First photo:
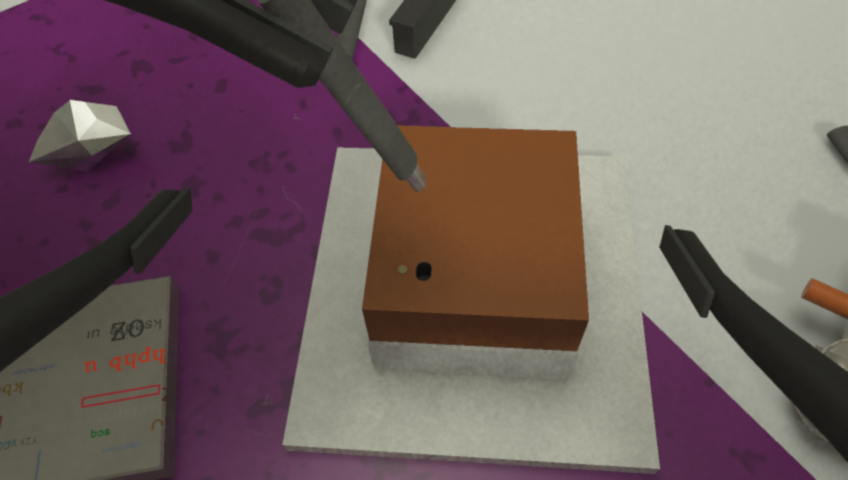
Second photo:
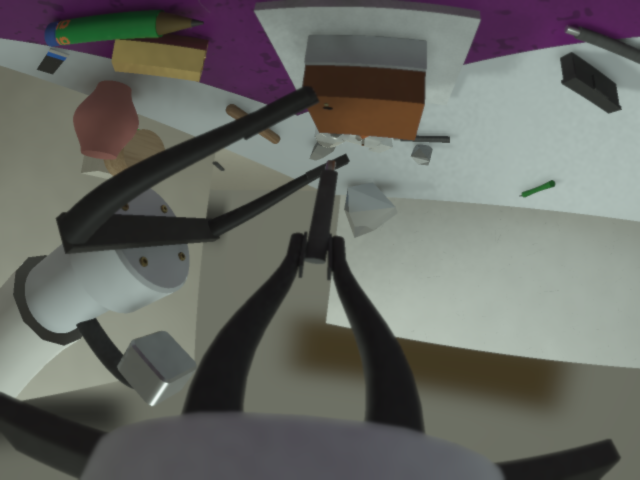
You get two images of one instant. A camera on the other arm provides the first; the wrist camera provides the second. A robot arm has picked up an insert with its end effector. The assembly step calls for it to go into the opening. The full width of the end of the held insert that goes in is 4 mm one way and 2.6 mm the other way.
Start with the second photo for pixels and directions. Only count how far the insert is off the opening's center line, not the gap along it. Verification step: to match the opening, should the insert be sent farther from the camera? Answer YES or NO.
YES
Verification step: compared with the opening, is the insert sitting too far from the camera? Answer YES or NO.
NO
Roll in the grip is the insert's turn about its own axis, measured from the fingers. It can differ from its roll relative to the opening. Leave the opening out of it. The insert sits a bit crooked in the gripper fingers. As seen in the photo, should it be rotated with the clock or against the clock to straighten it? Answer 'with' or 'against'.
with
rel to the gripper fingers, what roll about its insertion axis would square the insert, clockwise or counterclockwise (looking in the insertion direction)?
clockwise
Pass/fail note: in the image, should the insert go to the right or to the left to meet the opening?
To the left
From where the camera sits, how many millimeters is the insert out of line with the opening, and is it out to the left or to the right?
4 mm, to the right
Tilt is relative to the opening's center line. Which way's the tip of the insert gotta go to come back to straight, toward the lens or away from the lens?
Toward
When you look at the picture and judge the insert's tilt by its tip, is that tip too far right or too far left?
The tip is too far right.
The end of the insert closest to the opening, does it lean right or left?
It leans right.
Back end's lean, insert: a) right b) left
b
